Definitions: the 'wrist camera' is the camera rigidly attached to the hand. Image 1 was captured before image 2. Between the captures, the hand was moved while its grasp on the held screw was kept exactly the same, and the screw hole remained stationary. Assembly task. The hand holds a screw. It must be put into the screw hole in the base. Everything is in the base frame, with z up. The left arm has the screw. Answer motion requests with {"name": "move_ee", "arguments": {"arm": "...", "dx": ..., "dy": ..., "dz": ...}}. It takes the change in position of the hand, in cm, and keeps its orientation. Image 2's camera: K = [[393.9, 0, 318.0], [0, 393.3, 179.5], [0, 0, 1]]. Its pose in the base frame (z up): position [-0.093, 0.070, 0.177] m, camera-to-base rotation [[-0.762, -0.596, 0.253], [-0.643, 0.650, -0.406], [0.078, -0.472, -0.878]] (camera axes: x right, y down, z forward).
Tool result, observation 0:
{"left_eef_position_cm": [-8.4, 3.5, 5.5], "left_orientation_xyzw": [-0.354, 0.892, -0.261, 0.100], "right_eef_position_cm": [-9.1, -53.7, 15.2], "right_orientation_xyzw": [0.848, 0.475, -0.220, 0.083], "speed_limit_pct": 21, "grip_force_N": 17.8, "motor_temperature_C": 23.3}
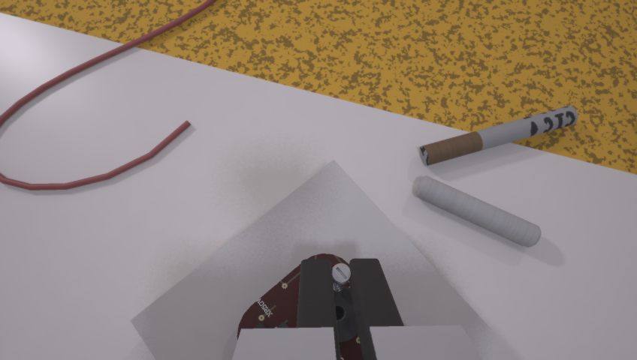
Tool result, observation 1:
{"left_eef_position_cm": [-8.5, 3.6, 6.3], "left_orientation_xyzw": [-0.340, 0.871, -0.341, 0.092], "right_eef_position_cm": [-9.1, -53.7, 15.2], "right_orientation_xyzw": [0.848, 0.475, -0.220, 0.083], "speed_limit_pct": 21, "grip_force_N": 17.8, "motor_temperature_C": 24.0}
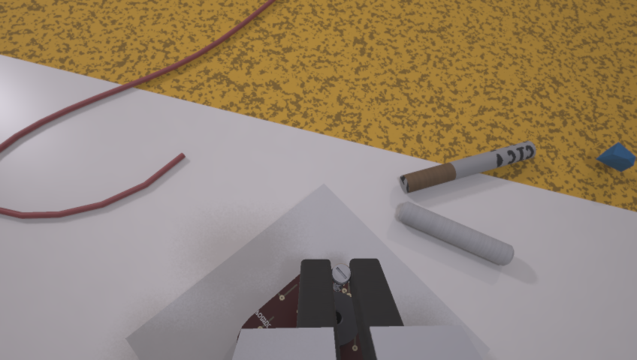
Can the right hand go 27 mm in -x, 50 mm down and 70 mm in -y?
{"name": "move_ee", "arguments": {"arm": "right", "dx": -2.7, "dy": -7.0, "dz": -5.0}}
